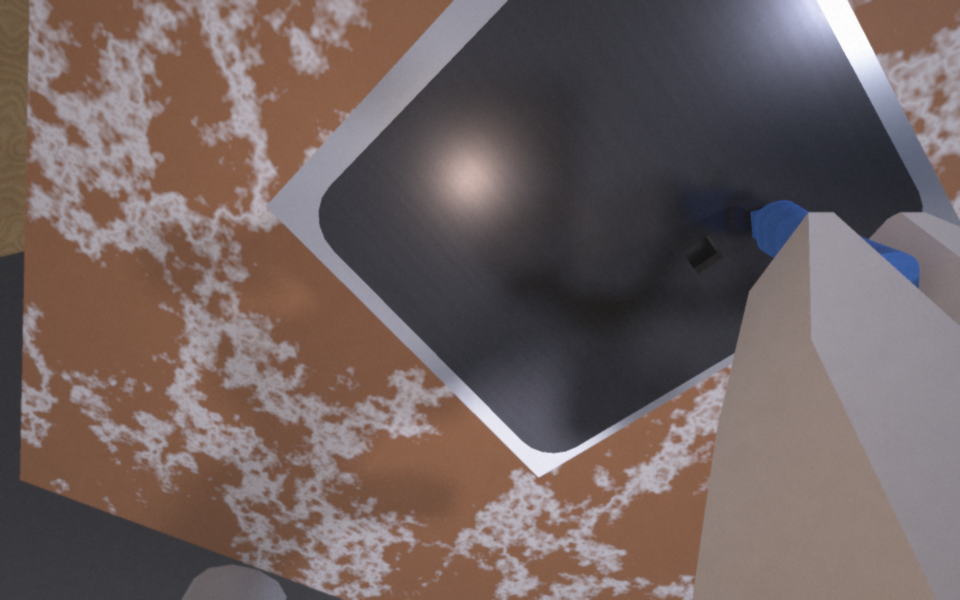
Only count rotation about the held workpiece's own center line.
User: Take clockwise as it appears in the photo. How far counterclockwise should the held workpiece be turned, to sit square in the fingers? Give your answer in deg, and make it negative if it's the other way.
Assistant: -18.6

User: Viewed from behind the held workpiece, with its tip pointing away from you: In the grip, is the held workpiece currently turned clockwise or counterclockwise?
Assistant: Counterclockwise

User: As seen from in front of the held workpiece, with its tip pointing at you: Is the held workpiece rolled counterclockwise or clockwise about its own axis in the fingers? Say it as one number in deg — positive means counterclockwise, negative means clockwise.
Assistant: -18.6

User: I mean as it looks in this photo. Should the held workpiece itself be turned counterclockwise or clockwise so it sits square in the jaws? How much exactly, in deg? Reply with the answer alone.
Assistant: Clockwise, 18.6°
